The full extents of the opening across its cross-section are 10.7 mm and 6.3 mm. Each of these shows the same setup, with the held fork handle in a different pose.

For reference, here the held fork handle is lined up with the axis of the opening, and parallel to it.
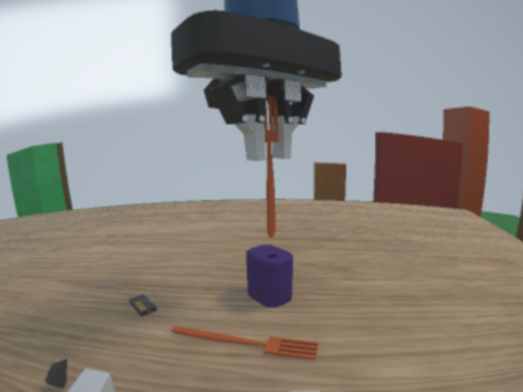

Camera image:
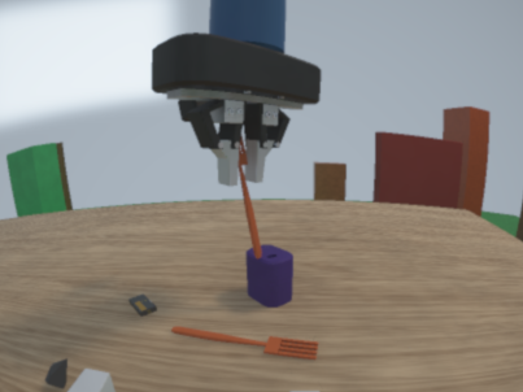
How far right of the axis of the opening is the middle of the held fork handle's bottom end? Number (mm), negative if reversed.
-11.1
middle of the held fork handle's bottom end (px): (258, 257)
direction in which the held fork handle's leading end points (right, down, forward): [0.21, 0.92, 0.33]
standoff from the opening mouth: 0.4 mm

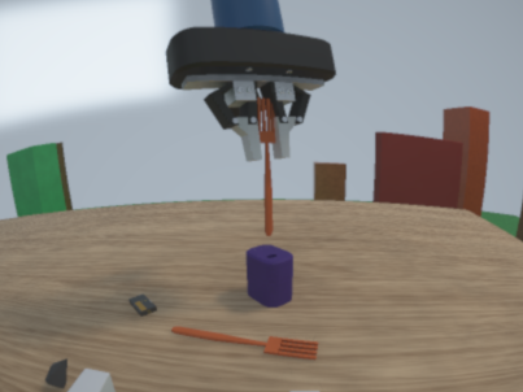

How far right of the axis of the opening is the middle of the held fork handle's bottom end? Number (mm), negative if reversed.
-2.1
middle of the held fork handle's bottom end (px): (269, 235)
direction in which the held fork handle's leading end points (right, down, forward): [0.04, 0.92, 0.38]
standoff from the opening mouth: 17.2 mm

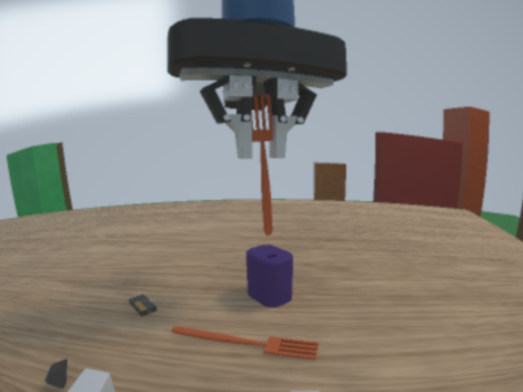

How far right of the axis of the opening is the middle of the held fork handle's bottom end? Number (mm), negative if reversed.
-2.4
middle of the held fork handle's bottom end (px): (268, 234)
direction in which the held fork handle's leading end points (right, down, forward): [0.09, 0.89, 0.44]
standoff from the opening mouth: 18.7 mm

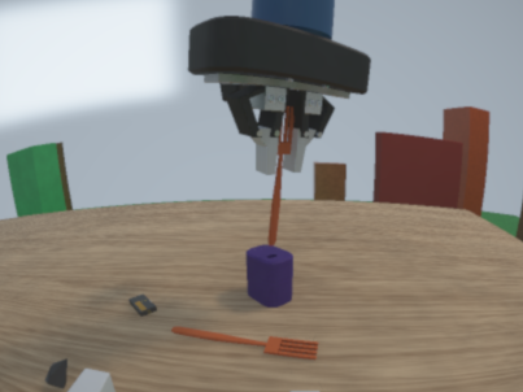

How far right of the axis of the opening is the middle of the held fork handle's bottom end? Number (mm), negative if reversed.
-0.1
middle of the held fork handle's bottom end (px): (271, 245)
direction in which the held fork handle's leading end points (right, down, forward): [-0.05, 0.84, 0.54]
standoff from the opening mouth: 9.4 mm

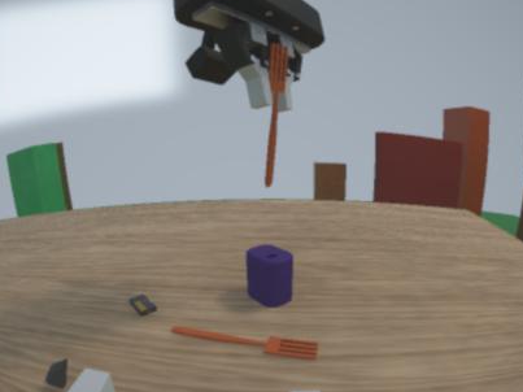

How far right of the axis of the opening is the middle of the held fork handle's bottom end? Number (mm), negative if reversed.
-1.9
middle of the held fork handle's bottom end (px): (268, 186)
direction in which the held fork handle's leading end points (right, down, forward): [-0.05, 0.81, 0.59]
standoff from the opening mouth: 59.7 mm

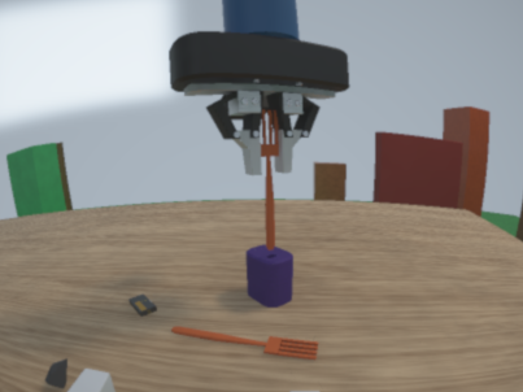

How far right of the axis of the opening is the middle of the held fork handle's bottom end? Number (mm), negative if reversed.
-0.8
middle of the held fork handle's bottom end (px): (270, 249)
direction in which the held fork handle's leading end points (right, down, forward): [0.05, 0.91, 0.42]
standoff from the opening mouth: 6.4 mm

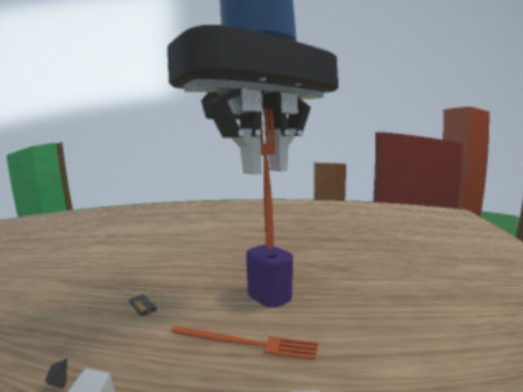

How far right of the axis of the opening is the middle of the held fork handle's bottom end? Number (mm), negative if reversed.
-1.3
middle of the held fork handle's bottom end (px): (270, 247)
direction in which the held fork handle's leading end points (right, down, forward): [0.08, 0.90, 0.42]
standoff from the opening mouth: 7.3 mm
